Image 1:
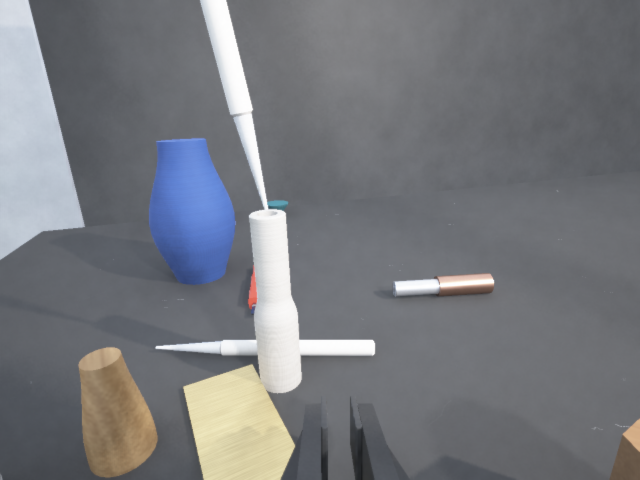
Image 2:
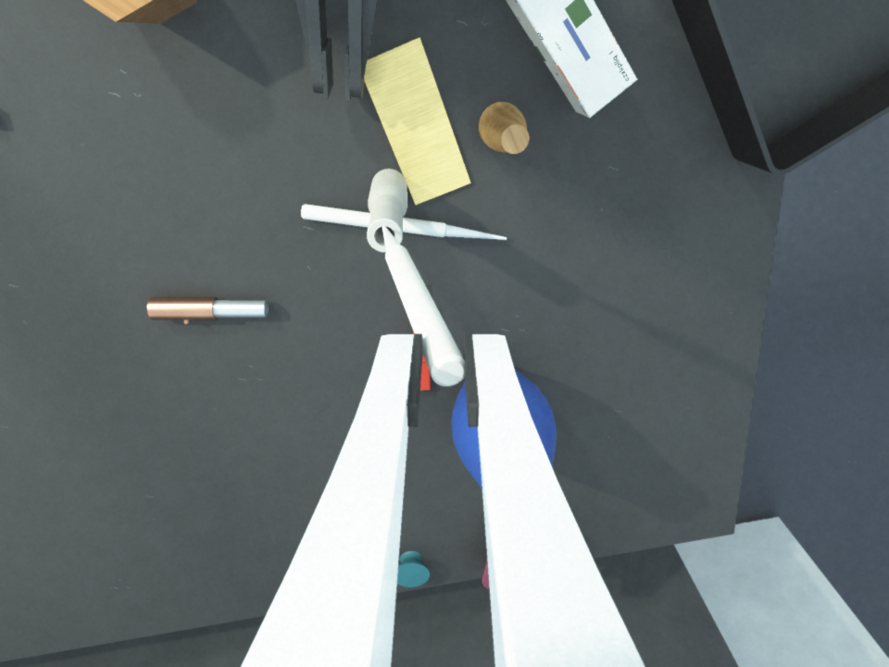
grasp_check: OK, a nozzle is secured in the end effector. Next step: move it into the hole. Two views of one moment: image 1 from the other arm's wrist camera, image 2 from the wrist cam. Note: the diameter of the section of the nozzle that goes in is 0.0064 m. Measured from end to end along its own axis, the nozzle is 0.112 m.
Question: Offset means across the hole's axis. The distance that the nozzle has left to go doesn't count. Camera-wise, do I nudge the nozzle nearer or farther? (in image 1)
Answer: farther
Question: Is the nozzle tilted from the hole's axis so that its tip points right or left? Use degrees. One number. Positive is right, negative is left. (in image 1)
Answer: 9
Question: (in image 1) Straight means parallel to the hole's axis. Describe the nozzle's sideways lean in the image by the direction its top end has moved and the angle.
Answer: Left, 9°
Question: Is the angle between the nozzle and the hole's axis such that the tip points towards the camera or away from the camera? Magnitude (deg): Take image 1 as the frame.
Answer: 2° away
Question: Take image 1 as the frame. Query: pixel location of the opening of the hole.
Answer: (267, 213)
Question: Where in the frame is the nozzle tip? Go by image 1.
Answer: (266, 209)
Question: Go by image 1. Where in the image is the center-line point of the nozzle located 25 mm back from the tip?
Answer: (249, 142)
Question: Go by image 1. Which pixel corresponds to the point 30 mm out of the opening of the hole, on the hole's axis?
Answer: (260, 134)
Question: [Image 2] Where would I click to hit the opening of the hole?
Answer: (384, 236)
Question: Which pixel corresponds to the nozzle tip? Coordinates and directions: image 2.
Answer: (383, 227)
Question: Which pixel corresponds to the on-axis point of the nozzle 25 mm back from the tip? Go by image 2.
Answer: (392, 246)
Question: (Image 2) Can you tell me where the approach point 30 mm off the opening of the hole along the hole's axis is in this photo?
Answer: (382, 264)
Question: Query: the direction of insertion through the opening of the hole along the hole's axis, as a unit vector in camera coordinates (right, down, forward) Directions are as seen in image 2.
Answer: [-0.07, -0.49, 0.87]
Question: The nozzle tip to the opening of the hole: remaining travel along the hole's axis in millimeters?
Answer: 2.9 mm
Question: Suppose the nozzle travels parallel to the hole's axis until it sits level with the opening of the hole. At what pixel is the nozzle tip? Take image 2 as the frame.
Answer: (384, 225)
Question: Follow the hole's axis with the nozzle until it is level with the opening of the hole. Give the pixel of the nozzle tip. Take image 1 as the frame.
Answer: (266, 216)
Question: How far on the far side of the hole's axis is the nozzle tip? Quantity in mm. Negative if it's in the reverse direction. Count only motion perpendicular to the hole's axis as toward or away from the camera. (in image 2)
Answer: -4.6
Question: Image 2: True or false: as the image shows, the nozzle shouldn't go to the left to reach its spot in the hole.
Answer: True
